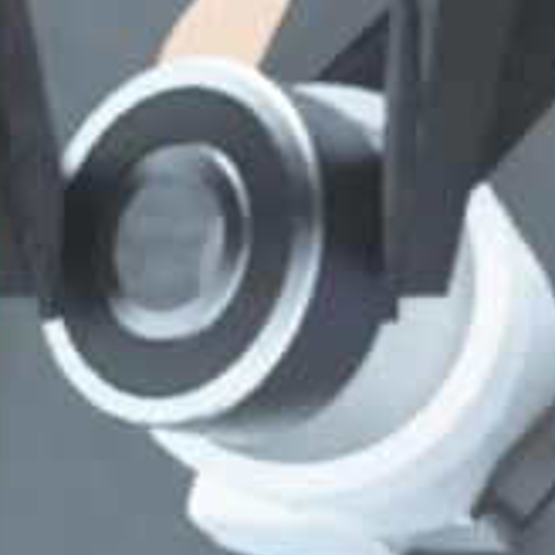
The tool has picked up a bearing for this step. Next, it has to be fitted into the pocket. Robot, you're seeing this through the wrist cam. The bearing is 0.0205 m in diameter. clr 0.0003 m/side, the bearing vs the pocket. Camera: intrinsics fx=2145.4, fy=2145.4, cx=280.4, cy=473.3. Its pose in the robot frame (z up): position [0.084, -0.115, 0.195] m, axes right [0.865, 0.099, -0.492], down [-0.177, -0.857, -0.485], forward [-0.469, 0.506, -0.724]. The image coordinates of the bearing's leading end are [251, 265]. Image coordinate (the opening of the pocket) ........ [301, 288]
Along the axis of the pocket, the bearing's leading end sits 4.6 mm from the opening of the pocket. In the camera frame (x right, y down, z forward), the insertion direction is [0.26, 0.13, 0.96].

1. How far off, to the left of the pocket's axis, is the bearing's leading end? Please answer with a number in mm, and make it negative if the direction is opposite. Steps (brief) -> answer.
Leading end at [251, 265], pocket at [301, 288]
Gap along the axis ≈ 4.6 mm
Pushed straight in, it lands at [272, 282]
Its miss has a component of 28.3 px to the left
Scale that way ≈ 16.3 px/mm
Offset = 28.3 / 16.3 = 1.7 mm
Answer: +1.7
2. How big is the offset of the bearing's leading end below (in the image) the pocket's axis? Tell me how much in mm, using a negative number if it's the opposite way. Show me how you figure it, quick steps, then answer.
Leading end at [251, 265], pocket at [301, 288]
Gap along the axis ≈ 4.6 mm
Pushed straight in, it lands at [272, 282]
Its miss has a component of 7.7 px toward the top of the picture
Scale that way ≈ 16.5 px/mm
Offset = 7.7 / 16.5 = 0.5 mm
Answer: -0.5
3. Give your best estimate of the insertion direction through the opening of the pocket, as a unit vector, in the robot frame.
[-0.25, 0.40, -0.88]
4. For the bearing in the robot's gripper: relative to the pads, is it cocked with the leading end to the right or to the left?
right
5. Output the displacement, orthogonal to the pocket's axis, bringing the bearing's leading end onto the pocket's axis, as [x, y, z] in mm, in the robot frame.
[1.6, -0.4, -0.7]
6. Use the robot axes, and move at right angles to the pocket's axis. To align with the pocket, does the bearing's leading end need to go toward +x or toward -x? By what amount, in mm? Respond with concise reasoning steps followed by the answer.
Move to the right ≈ 1.7 mm, along [0.96, -0.01, -0.27]
Move toward the bottom of the picture ≈ 0.5 mm, along [-0.11, -0.92, -0.38]
x: 1.7 × 0.96 + 0.5 × -0.11 = 1.6 mm
Answer: +x, 1.6 mm
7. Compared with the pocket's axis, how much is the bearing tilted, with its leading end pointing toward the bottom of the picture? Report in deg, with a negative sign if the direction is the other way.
-1
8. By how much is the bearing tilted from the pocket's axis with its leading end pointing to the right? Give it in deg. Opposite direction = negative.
+22
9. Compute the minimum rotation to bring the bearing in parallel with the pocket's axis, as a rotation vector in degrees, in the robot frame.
[2, 21, 9]
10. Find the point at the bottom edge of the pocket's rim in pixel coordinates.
[301, 465]
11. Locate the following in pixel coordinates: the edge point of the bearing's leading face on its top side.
[250, 92]
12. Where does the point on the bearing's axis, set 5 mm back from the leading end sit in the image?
[195, 249]
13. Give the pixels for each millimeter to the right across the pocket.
16.4
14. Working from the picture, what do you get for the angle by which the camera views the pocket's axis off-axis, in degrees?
19°
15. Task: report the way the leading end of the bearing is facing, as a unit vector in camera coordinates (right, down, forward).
[0.61, 0.10, 0.79]
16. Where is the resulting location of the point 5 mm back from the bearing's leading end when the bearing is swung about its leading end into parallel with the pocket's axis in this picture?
[226, 245]
